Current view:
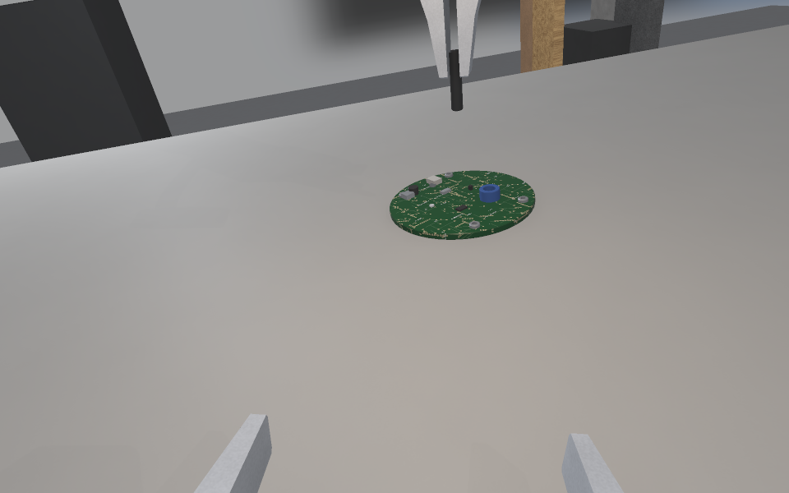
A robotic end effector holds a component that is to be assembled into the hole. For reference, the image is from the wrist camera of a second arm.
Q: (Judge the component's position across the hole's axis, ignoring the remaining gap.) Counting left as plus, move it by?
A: -17.4 mm
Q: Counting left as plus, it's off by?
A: 17.4 mm
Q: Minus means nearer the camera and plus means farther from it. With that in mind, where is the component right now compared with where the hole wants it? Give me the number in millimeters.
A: -27.4 mm
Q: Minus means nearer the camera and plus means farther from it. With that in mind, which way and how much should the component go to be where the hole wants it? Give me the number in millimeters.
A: +27.4 mm
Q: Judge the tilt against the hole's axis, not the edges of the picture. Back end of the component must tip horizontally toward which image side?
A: Left
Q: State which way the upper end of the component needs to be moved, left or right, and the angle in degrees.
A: Left, 2 degrees
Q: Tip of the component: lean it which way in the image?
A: Right
